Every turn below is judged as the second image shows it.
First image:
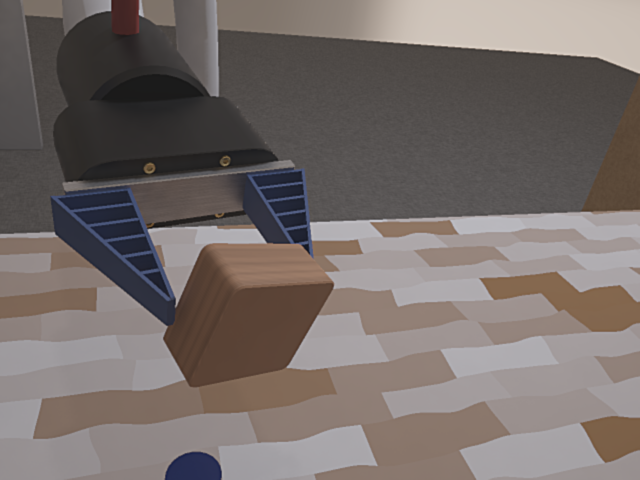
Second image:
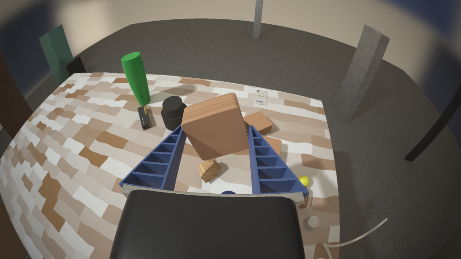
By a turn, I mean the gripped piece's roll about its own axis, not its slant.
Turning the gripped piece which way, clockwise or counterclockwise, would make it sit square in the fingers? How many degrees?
17.7 degrees clockwise
